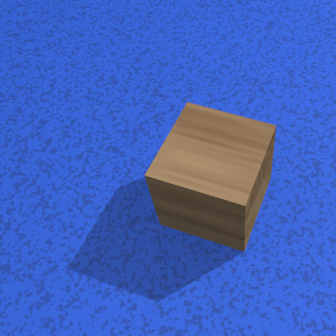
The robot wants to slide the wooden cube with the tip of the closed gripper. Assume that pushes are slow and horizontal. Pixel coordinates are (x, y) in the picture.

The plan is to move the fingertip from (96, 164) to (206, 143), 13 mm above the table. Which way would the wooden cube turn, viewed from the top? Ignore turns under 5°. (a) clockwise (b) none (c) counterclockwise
a
